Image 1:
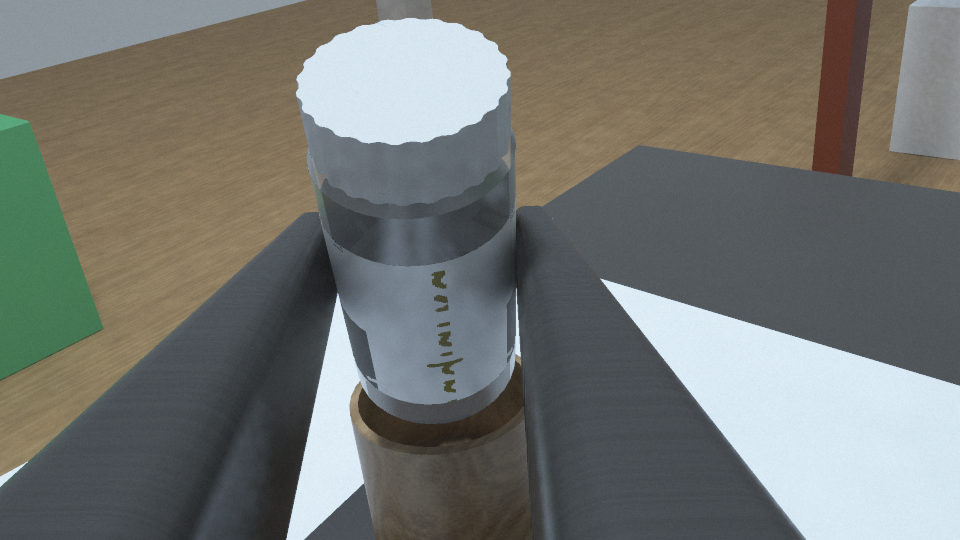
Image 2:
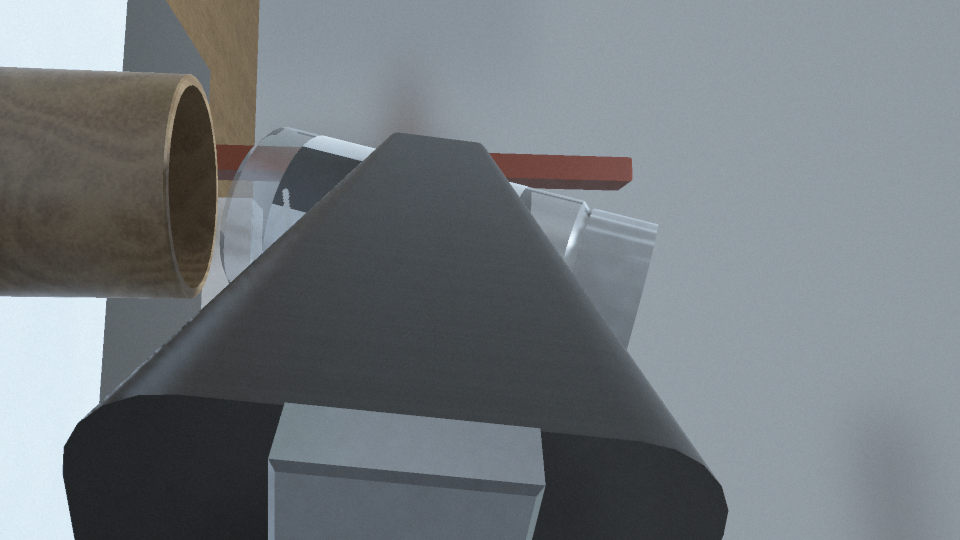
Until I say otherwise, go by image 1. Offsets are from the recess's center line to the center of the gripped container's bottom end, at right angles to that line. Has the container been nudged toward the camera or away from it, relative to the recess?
Toward it

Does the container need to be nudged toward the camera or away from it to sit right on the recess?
Away from it

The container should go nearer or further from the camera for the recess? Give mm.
Further, 8.6 mm.

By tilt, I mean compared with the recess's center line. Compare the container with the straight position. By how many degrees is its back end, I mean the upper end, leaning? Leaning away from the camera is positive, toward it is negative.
-21°
